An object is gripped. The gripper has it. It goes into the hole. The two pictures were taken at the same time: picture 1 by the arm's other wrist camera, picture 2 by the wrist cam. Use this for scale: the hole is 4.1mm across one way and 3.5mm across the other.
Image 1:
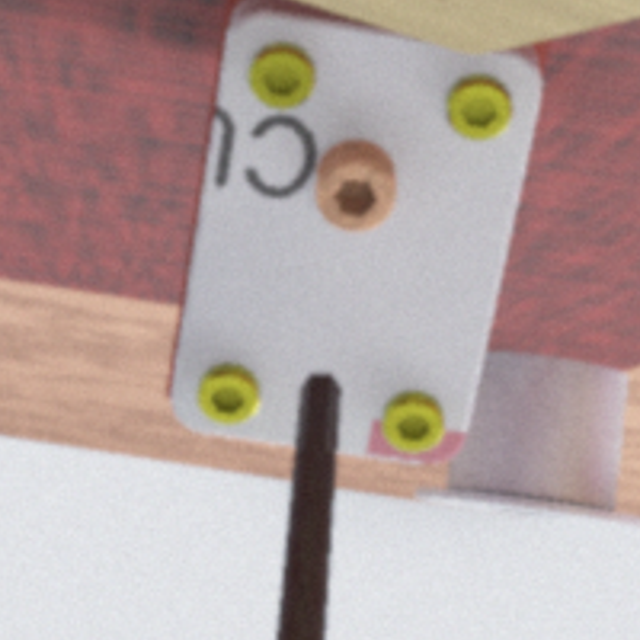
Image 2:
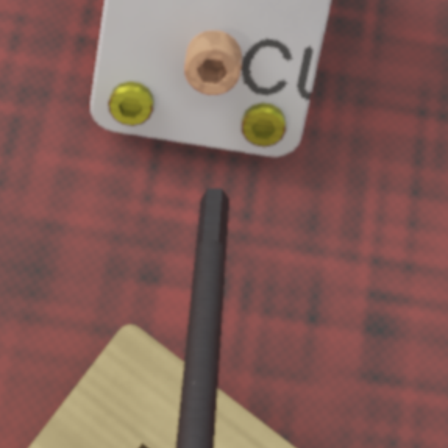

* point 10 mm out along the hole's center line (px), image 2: [207, 111]
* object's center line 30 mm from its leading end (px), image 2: [199, 389]
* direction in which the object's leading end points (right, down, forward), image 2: [0.00, -0.37, 0.93]
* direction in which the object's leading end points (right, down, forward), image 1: [0.00, -0.37, 0.93]

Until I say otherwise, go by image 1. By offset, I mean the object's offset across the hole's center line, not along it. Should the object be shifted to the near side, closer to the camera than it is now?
Yes
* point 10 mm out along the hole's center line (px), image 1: [353, 250]
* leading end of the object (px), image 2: [215, 198]
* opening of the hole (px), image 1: [355, 197]

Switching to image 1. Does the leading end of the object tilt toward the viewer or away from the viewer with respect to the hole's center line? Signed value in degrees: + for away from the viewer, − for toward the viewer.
-1
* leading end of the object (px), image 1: [321, 386]

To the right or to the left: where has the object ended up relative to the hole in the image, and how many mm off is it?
To the left, 2 mm

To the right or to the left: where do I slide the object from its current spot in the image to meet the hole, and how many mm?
To the right, 2 mm

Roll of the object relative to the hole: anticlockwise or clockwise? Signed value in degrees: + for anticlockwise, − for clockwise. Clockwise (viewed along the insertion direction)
10
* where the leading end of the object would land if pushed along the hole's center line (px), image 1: [332, 207]
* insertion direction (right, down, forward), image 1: [-0.01, -0.35, 0.94]
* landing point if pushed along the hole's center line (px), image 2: [228, 65]
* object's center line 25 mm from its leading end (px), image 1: [303, 610]
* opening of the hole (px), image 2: [212, 72]

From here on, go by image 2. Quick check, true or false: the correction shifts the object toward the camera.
False
